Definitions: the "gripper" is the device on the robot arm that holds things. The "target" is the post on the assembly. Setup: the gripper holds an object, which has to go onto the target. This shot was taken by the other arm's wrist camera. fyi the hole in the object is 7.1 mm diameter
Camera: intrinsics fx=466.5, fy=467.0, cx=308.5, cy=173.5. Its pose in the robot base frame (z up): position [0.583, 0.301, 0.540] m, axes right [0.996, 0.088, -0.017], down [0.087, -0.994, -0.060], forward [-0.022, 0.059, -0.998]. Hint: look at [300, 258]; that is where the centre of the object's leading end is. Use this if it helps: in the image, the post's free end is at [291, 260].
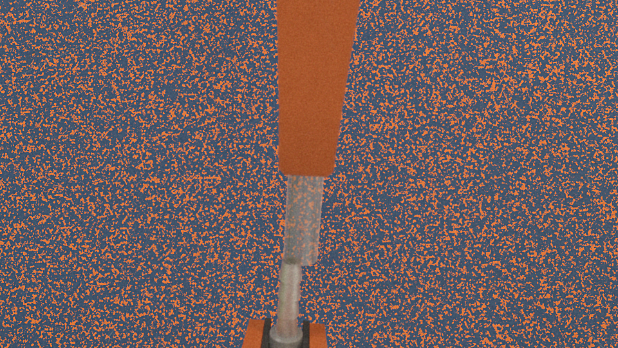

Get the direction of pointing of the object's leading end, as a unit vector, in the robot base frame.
[0.01, -0.94, -0.34]
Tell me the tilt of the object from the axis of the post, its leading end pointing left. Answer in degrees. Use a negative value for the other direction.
-1
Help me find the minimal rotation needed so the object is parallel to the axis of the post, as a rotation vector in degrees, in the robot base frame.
[0, 0, -1]
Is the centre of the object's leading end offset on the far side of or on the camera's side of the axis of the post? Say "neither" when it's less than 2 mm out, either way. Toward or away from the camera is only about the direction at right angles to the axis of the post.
neither
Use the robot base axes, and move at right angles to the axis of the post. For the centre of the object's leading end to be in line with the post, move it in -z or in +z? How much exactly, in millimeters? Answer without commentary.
0.7 mm +z
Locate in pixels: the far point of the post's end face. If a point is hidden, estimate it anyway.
[292, 256]
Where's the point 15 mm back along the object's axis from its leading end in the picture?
[303, 209]
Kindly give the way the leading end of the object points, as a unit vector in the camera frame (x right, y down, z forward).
[-0.07, 0.96, 0.28]
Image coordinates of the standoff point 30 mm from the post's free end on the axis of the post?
[299, 158]
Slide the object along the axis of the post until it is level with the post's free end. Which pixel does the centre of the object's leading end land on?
[300, 260]
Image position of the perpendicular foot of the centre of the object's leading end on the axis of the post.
[291, 259]
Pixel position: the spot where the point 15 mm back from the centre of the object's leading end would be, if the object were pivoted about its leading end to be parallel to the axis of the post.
[304, 209]
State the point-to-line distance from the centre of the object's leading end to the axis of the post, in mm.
2.5
